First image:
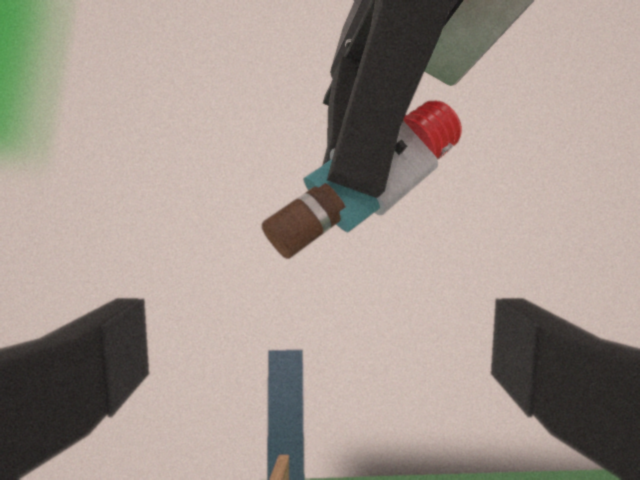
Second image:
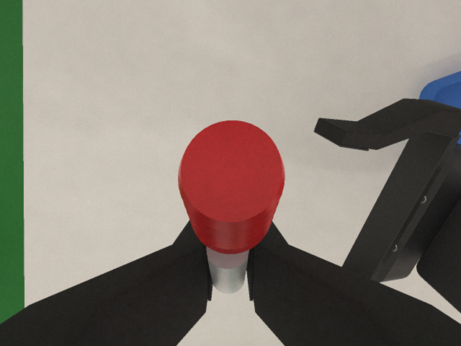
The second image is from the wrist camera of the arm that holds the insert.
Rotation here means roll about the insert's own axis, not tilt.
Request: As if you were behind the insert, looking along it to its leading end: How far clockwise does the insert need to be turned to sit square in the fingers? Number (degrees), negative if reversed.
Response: -5
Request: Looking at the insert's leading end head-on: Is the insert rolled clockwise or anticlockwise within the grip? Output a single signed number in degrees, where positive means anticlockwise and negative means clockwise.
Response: 5
